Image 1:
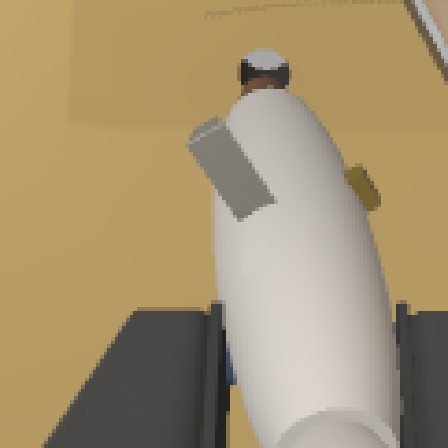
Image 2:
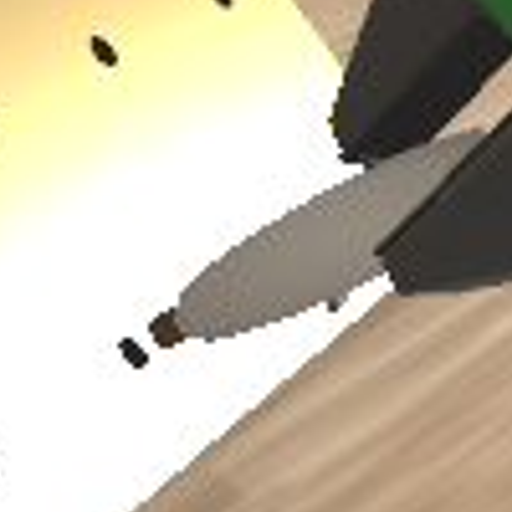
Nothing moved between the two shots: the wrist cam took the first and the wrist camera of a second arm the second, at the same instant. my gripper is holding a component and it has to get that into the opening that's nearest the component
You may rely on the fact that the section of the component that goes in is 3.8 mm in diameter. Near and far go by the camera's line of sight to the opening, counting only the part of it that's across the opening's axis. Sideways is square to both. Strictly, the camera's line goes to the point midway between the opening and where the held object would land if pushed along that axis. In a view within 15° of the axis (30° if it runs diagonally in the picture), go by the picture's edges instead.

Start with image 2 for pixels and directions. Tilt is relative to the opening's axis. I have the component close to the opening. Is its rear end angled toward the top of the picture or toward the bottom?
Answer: Bottom

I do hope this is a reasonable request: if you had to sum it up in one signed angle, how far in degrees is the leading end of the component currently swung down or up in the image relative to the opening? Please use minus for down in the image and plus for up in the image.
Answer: +7.3°
